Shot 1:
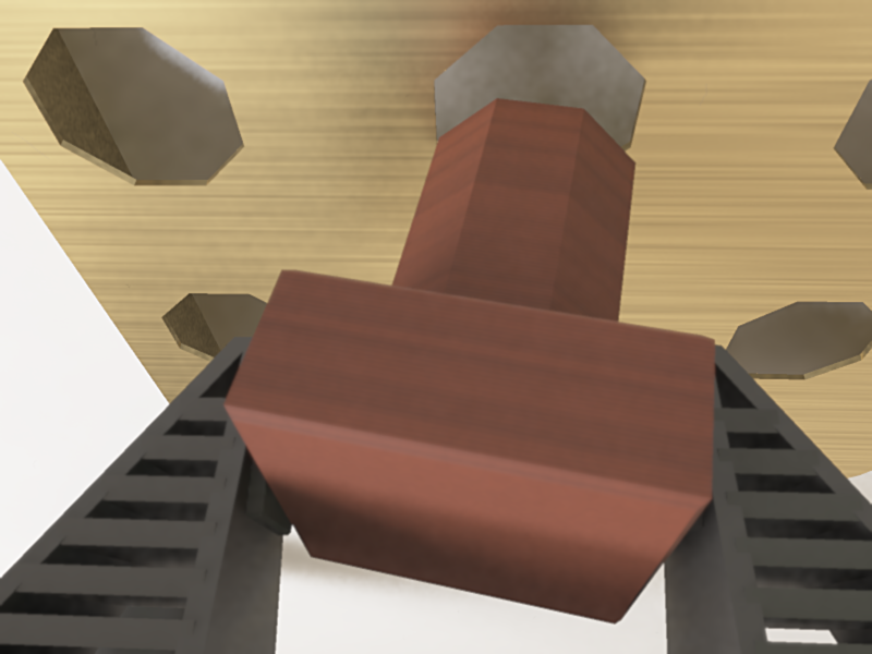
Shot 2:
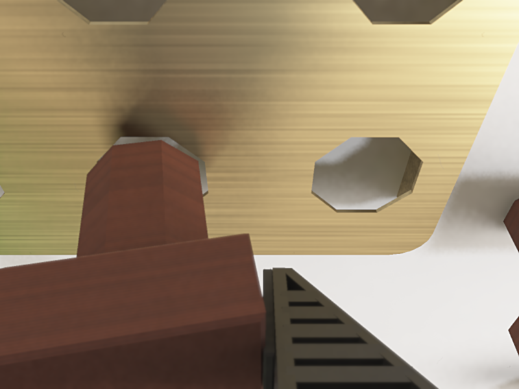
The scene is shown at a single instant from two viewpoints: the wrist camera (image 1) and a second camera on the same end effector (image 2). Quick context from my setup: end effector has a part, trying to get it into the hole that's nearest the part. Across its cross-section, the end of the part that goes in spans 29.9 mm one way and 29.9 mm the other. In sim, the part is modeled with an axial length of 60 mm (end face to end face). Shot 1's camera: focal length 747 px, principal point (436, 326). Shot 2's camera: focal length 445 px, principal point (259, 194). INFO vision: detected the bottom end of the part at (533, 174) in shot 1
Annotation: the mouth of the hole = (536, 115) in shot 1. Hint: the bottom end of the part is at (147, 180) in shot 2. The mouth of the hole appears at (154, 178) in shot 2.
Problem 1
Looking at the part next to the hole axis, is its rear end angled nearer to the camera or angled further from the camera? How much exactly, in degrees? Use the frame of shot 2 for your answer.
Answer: nearer, 4 degrees

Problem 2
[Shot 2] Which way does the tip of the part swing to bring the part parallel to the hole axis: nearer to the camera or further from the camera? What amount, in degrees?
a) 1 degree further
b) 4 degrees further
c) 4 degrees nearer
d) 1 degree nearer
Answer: c

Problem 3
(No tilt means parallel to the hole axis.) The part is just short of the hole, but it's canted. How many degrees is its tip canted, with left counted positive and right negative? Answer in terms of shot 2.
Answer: +10°

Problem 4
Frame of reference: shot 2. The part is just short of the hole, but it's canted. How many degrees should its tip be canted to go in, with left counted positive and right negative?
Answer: -10°

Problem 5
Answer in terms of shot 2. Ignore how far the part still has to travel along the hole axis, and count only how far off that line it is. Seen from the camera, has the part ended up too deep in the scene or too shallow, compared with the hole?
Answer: Too shallow

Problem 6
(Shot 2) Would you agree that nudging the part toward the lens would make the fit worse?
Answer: Yes

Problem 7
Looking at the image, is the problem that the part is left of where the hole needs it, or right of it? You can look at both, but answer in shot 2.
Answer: It's left of it.
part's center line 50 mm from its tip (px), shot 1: (472, 460)
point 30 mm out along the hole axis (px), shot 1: (543, 264)
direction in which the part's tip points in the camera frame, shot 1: [0.22, -0.81, 0.54]
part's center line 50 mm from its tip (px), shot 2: (149, 346)
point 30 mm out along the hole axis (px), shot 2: (135, 259)
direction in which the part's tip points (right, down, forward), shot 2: [-0.18, -0.71, 0.68]
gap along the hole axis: 7 mm
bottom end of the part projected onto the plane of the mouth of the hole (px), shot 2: (151, 164)
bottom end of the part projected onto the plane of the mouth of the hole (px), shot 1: (532, 143)
